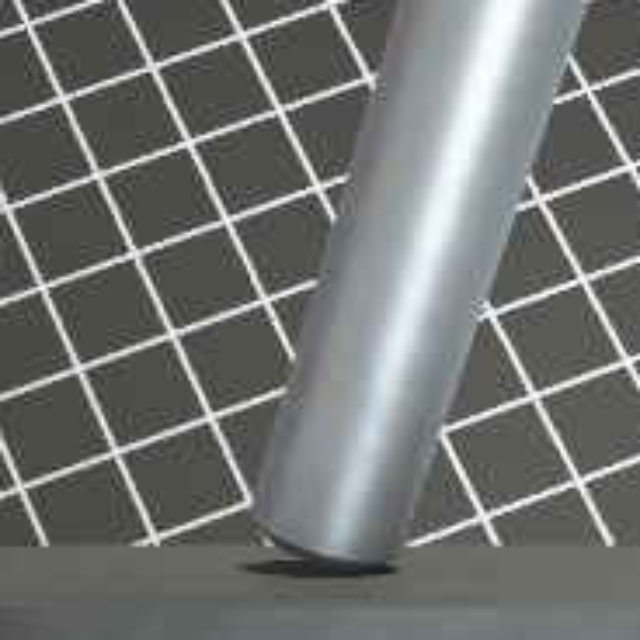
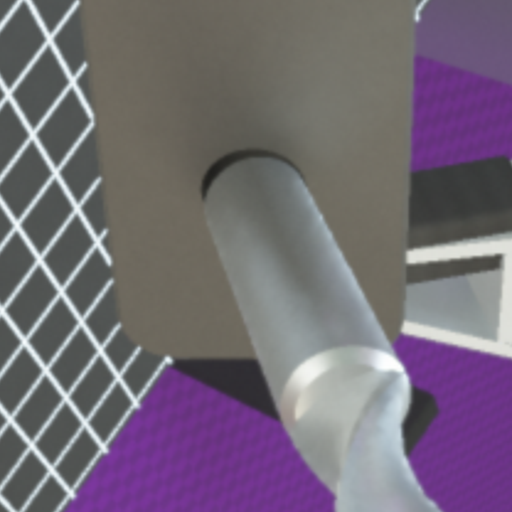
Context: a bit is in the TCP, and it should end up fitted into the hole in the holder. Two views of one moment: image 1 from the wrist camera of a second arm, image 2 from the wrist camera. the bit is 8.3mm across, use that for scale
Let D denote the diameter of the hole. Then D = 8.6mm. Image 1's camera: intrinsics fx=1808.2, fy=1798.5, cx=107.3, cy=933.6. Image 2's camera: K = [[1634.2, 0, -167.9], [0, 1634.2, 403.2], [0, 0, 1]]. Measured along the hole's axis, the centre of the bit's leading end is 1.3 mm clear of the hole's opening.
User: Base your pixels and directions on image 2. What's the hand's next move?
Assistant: Tilt the bit's rear end 12° to the left and 16° away from the viewer, pivoting on its leading end. Then push it straight in.
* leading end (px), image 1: x=320, y=543
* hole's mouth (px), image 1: x=318, y=568
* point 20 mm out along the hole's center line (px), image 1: x=333, y=169
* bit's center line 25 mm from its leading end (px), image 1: x=478, y=44
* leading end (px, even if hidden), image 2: x=253, y=200
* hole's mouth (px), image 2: x=253, y=190
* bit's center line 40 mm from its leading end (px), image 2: x=367, y=451
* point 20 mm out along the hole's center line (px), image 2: x=234, y=352
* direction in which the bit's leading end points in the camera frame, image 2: [0.05, -0.50, 0.87]
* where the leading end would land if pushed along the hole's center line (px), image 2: x=254, y=190
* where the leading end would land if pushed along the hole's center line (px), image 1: x=319, y=568
